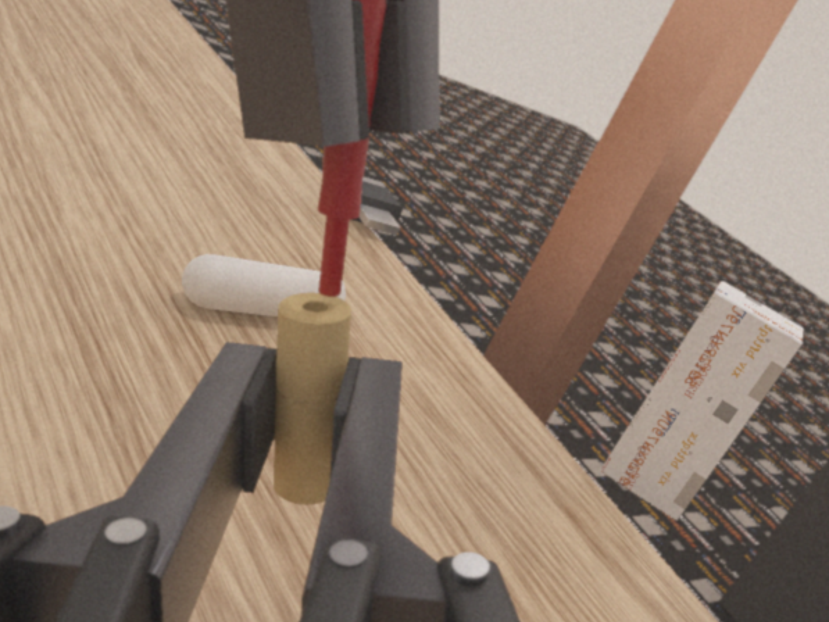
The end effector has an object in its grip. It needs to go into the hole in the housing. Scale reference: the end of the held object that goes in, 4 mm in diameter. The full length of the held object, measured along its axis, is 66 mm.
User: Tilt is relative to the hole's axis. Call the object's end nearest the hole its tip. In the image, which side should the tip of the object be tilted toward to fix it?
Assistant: Right

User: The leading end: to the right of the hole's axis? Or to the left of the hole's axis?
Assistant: Right

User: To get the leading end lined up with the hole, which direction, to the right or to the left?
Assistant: Left
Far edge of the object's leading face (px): [329, 288]
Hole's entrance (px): [315, 306]
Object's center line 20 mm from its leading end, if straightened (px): [335, 181]
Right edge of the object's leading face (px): [341, 294]
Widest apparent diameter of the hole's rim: 27 px
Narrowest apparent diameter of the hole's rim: 11 px
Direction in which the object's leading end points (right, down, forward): [-0.17, 0.89, 0.43]
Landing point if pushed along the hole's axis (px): [328, 303]
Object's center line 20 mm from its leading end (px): [342, 181]
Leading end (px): [329, 292]
